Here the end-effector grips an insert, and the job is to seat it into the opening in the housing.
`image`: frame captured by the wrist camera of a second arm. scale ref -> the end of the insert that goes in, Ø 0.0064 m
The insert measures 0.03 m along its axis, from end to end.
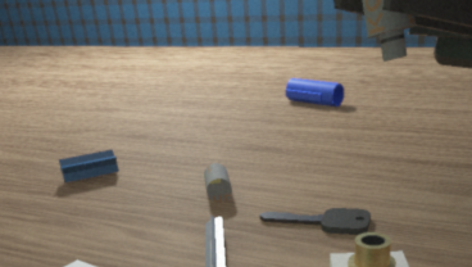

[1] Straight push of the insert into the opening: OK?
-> Not yet. Swing the insert's top 12 degrees right and 11 degrees to the near side, pivoting on its lower end. Shift the insert 0.27 cm left and 0.32 cm to the near side. Then guide it straight in.

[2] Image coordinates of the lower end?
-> [395, 58]

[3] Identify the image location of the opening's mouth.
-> [373, 240]

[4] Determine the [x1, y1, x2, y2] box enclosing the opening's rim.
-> [361, 235, 384, 245]

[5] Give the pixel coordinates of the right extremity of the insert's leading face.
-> [407, 55]

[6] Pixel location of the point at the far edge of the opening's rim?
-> [373, 235]

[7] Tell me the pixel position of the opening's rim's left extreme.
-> [361, 239]

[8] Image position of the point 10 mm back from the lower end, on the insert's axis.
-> [389, 18]

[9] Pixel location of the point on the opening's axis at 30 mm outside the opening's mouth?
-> [378, 146]

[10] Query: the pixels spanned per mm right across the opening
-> 3.2

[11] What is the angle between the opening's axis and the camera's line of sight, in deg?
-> 63 degrees

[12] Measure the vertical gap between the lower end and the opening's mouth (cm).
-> 5.29 cm

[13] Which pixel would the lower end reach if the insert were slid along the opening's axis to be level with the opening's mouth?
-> [382, 236]

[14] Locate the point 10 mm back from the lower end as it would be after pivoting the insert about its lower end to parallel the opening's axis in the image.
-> [398, 17]

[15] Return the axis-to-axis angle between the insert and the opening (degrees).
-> 16 degrees
